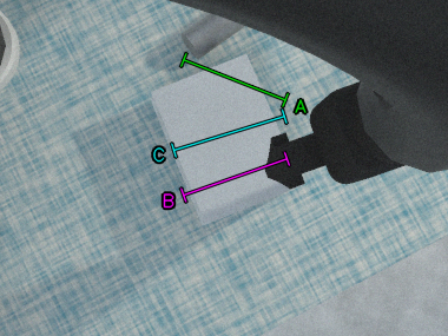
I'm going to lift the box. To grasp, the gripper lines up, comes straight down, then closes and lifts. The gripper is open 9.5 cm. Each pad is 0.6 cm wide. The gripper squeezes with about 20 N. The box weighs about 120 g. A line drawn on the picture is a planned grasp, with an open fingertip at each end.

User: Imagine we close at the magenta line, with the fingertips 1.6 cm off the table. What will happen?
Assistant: It's held firmly, and lifts cleanly.
